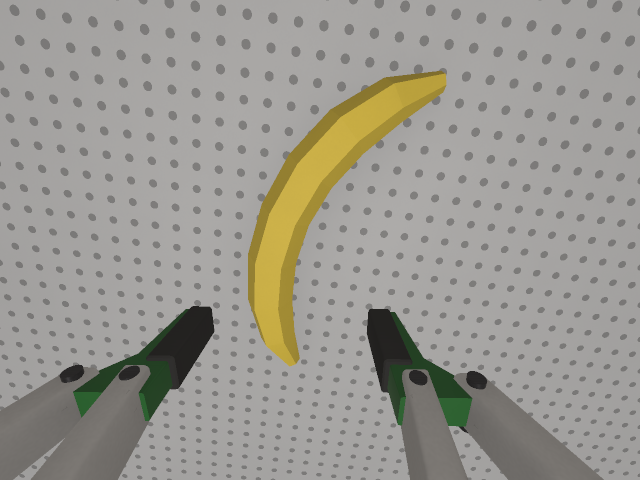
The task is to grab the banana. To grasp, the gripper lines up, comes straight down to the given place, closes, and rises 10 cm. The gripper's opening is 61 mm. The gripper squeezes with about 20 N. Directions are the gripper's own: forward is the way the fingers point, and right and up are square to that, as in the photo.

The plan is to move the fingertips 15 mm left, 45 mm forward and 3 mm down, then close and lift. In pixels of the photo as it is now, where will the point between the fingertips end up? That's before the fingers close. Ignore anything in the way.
[272, 278]

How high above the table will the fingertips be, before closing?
8 mm

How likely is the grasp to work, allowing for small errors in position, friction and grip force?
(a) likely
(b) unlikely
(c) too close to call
a
